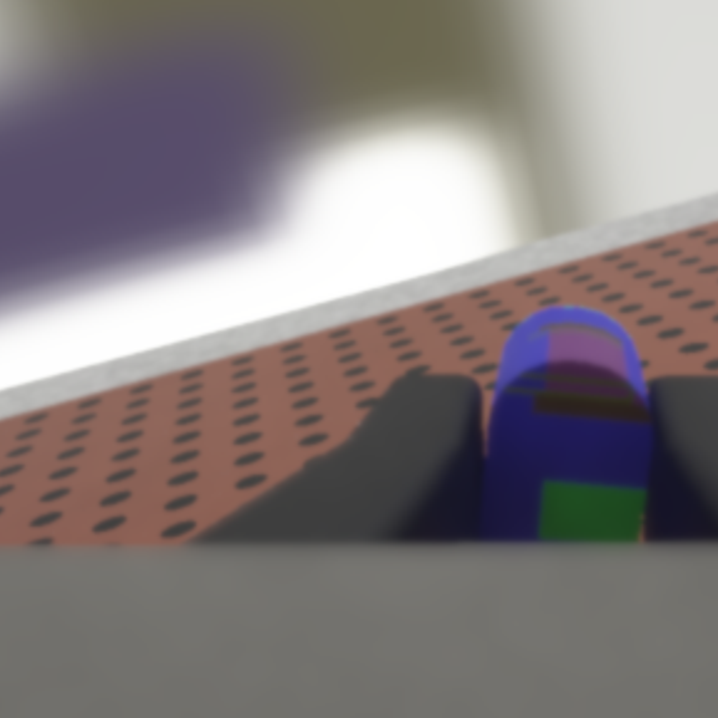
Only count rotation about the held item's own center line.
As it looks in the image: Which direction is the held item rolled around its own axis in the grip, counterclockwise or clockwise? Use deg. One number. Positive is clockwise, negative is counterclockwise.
5
